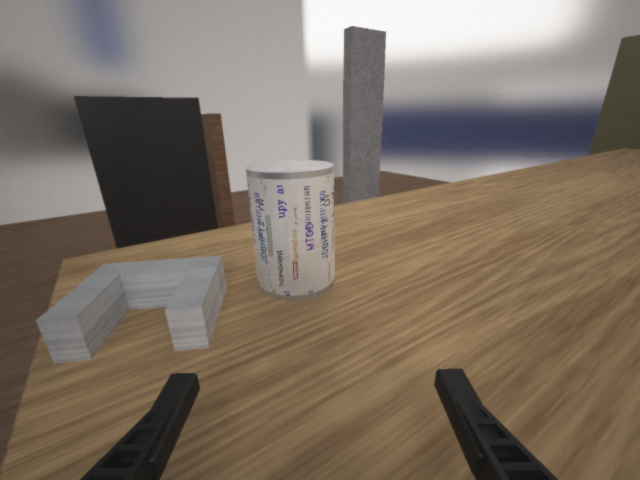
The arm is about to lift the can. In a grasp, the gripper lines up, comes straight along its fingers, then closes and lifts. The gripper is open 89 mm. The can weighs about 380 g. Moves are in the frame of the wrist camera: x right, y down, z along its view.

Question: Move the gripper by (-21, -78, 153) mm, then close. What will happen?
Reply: It's held firmly, and lifts cleanly.
